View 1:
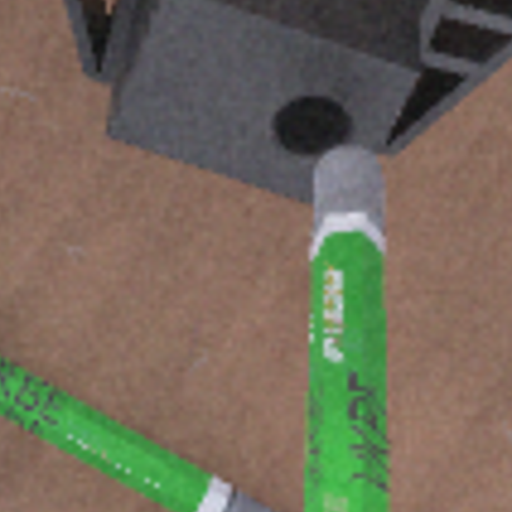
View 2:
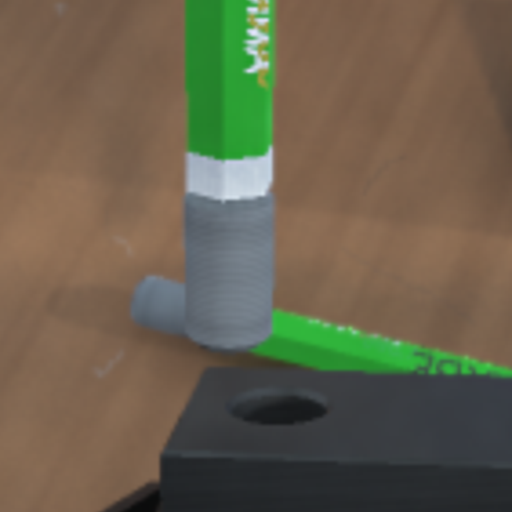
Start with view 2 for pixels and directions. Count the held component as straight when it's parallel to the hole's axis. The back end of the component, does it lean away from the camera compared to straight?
No
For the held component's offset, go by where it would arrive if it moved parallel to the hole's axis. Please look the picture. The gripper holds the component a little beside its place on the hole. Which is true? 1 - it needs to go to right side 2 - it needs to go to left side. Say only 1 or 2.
1
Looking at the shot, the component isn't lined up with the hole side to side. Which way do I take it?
Right
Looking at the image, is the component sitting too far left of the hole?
Yes
